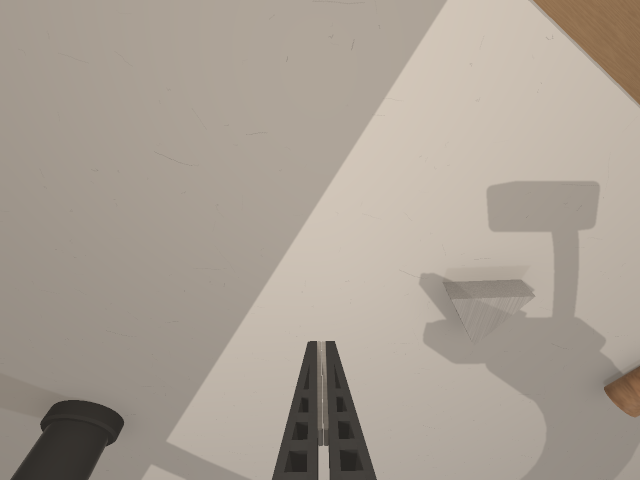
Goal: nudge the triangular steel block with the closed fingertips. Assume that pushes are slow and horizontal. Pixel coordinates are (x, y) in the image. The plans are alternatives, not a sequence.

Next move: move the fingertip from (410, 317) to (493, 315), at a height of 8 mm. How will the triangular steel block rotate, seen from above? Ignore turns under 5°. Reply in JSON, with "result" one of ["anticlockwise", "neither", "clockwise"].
{"result": "anticlockwise"}

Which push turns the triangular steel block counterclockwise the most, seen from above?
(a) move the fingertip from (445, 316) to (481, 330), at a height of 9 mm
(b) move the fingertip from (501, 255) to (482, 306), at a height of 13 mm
(a)

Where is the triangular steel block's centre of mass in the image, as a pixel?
(480, 306)

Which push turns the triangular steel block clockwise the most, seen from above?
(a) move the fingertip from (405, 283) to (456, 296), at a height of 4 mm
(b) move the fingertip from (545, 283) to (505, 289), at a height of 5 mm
(a)

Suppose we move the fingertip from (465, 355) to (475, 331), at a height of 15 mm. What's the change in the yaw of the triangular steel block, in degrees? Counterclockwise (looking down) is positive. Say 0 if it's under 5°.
0

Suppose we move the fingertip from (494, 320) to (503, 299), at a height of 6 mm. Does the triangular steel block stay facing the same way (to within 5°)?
No

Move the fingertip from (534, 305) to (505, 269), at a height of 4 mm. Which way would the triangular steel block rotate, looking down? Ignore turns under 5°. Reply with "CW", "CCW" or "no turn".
CCW

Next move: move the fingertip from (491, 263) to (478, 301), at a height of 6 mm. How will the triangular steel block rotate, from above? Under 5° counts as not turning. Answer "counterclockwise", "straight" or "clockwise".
straight

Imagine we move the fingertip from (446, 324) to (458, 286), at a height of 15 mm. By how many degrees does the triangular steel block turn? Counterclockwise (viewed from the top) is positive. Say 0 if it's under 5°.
-20

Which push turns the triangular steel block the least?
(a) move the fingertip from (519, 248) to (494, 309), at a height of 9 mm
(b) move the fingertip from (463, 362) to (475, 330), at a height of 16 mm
(b)

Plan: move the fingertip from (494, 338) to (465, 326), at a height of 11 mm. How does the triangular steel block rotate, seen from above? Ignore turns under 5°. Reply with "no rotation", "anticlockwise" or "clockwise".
clockwise

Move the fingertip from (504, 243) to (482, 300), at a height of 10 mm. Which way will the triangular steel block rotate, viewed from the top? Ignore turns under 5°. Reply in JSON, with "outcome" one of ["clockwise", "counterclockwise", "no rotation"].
{"outcome": "no rotation"}
